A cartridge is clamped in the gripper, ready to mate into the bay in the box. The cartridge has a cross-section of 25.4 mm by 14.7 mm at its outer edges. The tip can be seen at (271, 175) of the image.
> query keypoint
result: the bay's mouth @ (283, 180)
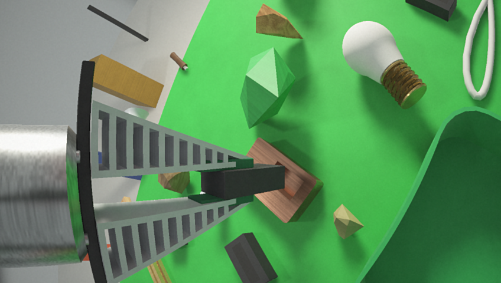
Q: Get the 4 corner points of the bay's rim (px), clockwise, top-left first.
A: (277, 160), (303, 181), (290, 200), (264, 179)

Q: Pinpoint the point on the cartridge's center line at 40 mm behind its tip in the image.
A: (222, 181)

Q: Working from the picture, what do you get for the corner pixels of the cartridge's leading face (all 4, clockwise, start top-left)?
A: (258, 163), (284, 166), (284, 187), (258, 182)

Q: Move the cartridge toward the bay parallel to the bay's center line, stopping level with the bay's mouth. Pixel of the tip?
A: (287, 179)

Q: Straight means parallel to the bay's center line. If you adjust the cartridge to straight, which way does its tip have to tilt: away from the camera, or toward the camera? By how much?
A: Away from the camera, 12.0 degrees

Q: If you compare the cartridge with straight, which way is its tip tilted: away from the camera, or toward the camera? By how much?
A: Toward the camera, 12.0 degrees

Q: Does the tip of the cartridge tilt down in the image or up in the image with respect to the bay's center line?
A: Up

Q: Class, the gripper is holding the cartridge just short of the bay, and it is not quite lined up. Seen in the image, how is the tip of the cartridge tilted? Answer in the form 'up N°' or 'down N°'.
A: up 16.2°

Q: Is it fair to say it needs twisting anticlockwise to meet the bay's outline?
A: No

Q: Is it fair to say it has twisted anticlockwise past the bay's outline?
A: Yes

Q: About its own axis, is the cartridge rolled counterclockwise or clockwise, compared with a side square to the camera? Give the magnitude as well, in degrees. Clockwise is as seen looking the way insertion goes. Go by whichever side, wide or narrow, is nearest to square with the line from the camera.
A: Clockwise, 11.4°

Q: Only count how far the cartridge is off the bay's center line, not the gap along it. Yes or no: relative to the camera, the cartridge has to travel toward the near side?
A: No

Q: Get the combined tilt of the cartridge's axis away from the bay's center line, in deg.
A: 20.0°
